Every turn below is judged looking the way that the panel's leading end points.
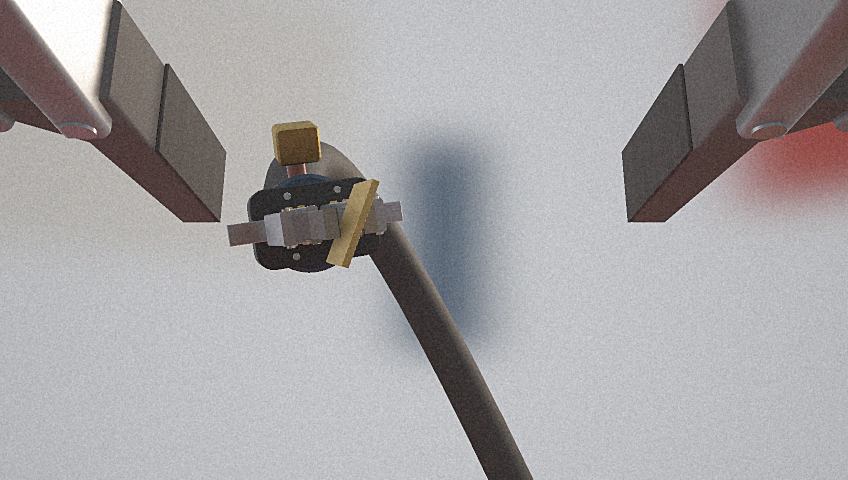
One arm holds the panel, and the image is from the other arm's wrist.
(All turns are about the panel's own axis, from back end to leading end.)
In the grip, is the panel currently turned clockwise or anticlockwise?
Anticlockwise

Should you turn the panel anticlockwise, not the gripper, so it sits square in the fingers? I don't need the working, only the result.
No
